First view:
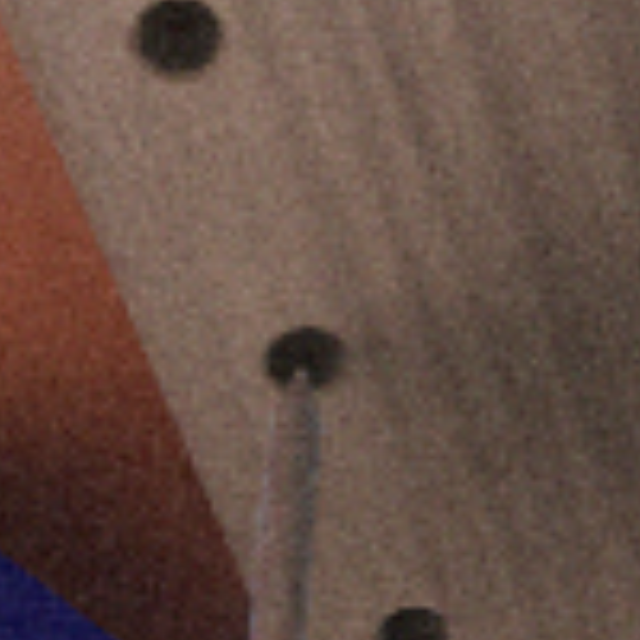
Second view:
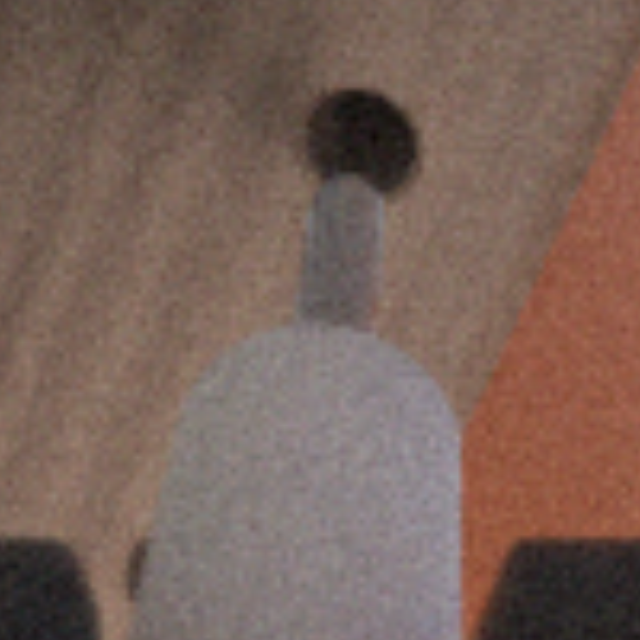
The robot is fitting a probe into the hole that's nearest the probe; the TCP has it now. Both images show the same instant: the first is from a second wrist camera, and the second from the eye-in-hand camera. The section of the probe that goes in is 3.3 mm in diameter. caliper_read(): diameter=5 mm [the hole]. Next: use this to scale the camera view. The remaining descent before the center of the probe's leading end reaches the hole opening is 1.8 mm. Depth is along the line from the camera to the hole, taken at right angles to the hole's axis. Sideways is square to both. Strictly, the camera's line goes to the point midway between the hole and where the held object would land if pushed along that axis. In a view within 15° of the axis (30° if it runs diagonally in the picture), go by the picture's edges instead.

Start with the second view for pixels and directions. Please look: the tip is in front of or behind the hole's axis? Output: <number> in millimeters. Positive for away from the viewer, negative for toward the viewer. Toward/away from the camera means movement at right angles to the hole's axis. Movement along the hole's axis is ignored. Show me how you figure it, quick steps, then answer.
The second view: tip at [351, 176], hole at [358, 147]
The first view: tip at [300, 371], hole at [306, 363]
Let g be the gap along the axis, d the offset away from the second view's camera, and s the offset to the right in the second view
s ≈ 0.2 mm
In the second view it looks 1.3 mm out along the axis: 0.35 g + 0.94 d = 1.3
In the first view it looks 0.5 mm out along the axis: 0.58 g - 0.78 d + 0.22 s = 0.5
Solving: g = 1.8 mm, d = 0.7 mm
Answer: 0.7
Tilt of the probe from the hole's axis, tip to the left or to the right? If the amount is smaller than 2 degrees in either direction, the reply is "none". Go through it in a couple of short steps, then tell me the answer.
Tip at [351, 176]
30 mm back along its center line: [319, 457]
If it were straight, that would be at [233, 458]
The difference has a component of 78.1 px to the right
At about 28.95 px/mm, that's 78.1 / 28.95 = 2.7 mm
Its rear end leans asin(2.7 / 30) = 5° that way, so its tip points to the left
Answer: Left
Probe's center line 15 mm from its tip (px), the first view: [286, 535]
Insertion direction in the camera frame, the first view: [0.02, -0.63, 0.78]
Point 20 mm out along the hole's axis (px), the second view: [287, 313]
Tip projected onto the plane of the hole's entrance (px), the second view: [357, 163]
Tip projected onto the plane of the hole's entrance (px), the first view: [299, 355]
